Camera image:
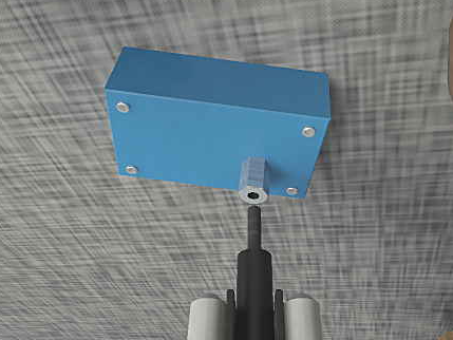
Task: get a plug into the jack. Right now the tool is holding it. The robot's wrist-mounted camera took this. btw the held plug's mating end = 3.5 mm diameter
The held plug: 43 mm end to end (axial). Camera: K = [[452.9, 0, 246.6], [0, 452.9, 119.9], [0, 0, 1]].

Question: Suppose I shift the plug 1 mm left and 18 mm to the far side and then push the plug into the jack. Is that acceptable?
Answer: No. Tilt the plug's back end 5 degrees left, pivoting on its tip. Then make that move, and slide it straight in.
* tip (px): [254, 208]
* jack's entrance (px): [253, 195]
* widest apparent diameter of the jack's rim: 12 px
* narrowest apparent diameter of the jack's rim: 7 px
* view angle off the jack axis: 55 degrees
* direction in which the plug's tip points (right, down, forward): [0.01, -0.71, 0.70]
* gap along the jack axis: 16 mm
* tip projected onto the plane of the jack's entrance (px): [258, 160]
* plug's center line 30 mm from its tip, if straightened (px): [243, 324]
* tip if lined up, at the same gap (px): [248, 241]
